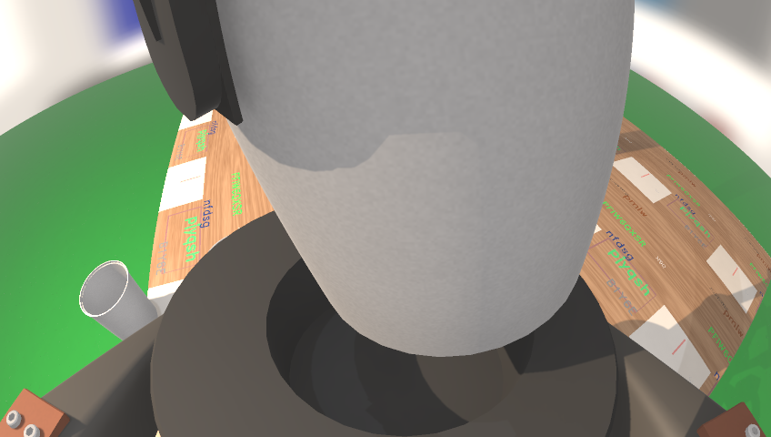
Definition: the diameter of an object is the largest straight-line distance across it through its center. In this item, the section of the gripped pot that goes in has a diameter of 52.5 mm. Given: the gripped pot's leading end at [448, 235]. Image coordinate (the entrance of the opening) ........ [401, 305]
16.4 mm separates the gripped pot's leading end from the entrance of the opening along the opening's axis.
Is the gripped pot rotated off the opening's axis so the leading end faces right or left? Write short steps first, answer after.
Leading end at [448, 235]
30 mm back along its center line: [427, 86]
If it were straight, that would be at [467, 80]
The difference has a component of 39.3 px left
At about 6.51 px/mm, that's 39.3 / 6.51 = 6.0 mm
Its rear end leans asin(6.0 / 30) = 12° that way, so its leading end points right
Answer: right
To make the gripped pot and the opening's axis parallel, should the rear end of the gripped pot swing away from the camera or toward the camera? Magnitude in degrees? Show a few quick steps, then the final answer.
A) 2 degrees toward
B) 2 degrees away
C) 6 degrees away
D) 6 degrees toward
If it were straight, the gripped pot would be seen about 54° from end-on
It's seen about 48° from end-on
Its rear end leans 54 - 48 = 6° toward the camera, so its leading end points away from the camera
Answer: C
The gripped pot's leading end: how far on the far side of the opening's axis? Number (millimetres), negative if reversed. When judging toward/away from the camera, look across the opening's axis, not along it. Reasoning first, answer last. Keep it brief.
Leading end at [448, 235], opening at [401, 305]
Gap along the axis ≈ 16.4 mm
Pushed straight in, it lands at [439, 293]
Its miss has a component of 16.8 px away from the camera
Scale that way ≈ 3.26 px/mm
Offset = 16.8 / 3.26 = 5.2 mm
Answer: +5.2
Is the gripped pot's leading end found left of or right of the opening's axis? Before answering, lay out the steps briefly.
Leading end at [448, 235], opening at [401, 305]
Gap along the axis ≈ 16.4 mm
Pushed straight in, it lands at [439, 293]
Its miss has a component of 35.8 px right
Scale that way ≈ 4.48 px/mm
Offset = 35.8 / 4.48 = 8.0 mm
Answer: right
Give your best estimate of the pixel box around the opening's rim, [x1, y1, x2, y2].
[267, 228, 533, 434]
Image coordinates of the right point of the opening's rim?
[532, 317]
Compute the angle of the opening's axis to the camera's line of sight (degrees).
42 degrees
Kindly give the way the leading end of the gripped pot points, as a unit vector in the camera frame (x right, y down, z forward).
[0.21, 0.77, 0.61]
